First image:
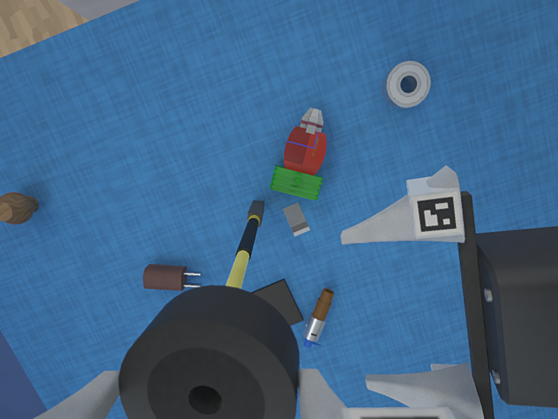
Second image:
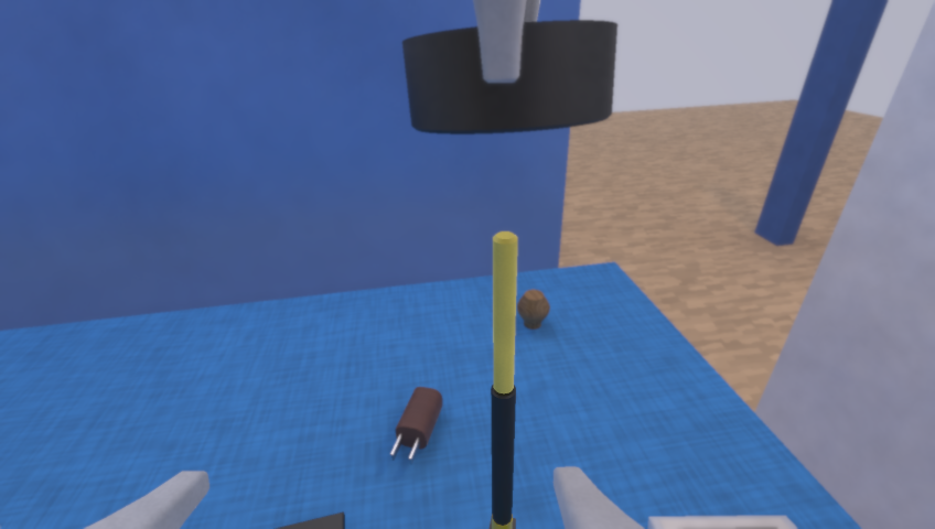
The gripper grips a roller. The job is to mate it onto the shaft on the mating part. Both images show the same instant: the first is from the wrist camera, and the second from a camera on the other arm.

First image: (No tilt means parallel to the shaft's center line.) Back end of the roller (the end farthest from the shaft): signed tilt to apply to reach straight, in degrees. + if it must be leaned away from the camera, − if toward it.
-5°
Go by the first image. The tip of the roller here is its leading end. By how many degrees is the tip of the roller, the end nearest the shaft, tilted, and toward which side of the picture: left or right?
5° to the right
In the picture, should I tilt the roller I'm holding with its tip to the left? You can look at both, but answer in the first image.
Yes
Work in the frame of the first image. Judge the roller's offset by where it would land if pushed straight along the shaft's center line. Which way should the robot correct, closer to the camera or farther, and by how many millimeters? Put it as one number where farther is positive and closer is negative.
+2.0 mm
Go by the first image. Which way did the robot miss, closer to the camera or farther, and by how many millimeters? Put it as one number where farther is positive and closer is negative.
-2.0 mm
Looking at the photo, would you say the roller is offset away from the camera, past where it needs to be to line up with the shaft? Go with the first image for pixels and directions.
No
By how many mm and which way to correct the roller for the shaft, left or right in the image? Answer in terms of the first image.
3.2 mm left
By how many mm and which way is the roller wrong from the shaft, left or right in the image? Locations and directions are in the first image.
3.2 mm right
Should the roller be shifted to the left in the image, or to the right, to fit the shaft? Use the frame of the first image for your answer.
It should be shifted to the left.
